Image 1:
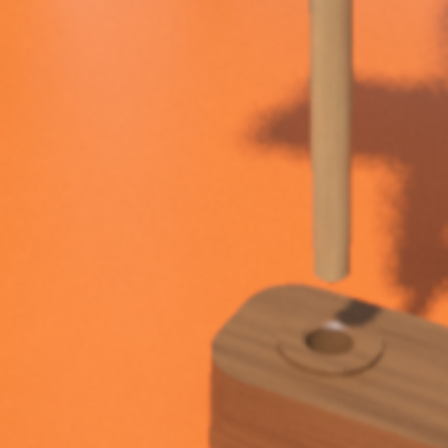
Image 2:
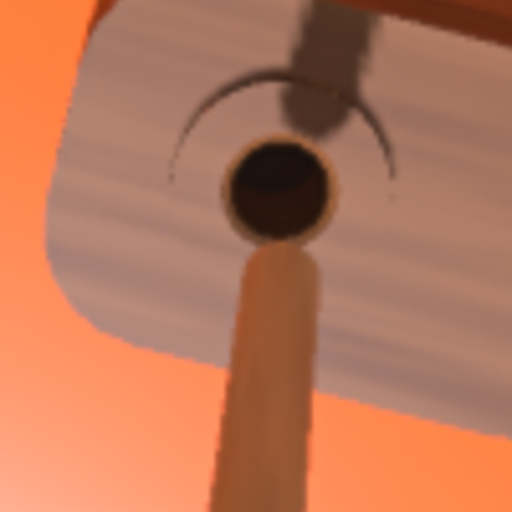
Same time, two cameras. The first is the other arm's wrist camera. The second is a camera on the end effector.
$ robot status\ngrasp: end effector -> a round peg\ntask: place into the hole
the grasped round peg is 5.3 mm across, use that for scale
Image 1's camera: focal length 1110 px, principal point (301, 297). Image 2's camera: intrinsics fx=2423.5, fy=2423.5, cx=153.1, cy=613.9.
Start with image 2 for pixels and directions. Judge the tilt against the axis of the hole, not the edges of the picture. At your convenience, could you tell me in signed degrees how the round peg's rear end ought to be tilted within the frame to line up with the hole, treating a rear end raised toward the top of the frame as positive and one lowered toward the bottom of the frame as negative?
+5°

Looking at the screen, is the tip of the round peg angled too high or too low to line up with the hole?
Too high

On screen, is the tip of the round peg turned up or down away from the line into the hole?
up

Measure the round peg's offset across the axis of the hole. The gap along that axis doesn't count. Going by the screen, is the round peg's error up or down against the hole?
The error is down on the screen.

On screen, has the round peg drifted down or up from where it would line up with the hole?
Down

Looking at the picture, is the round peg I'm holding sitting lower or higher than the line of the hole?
lower

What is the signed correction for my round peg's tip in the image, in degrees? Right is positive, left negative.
-4°

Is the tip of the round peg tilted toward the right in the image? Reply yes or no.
yes
